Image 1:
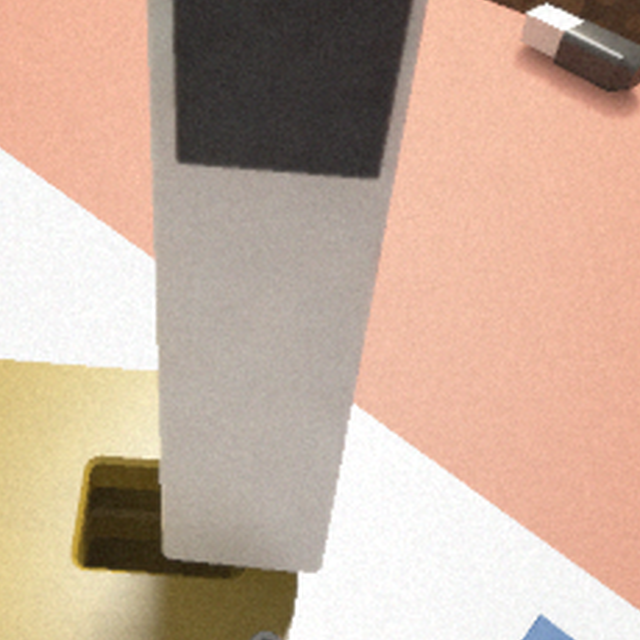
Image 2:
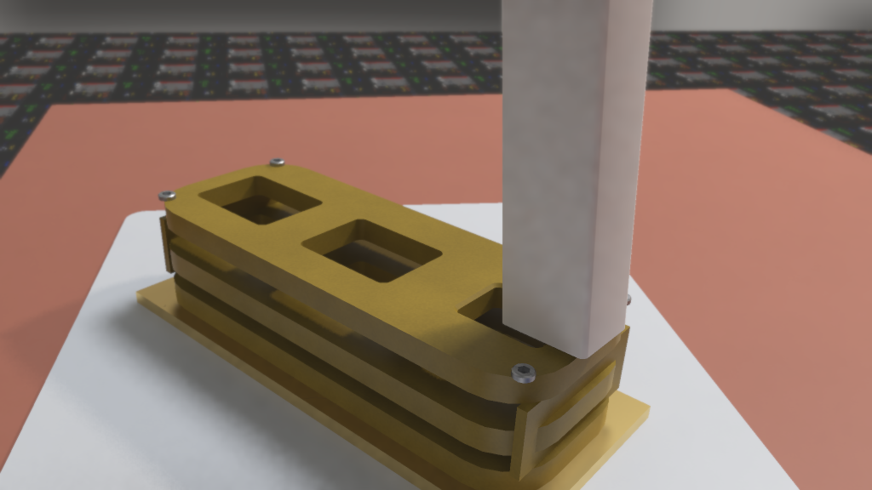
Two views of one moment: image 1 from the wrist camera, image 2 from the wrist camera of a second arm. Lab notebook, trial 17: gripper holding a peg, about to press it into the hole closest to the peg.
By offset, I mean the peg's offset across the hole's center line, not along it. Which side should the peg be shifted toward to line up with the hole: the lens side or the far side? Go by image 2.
the far side
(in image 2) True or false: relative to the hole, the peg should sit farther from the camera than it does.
True
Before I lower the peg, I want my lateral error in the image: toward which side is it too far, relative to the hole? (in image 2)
The right.
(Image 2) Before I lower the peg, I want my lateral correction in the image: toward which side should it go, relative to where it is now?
The left.
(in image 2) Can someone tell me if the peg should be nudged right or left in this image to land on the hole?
It should be nudged left.
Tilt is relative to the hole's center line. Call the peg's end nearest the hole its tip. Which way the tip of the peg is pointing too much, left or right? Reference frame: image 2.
It points too much to the right.
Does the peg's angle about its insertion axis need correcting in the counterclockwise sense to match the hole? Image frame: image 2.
Yes.
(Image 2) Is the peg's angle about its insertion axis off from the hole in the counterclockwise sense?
No.
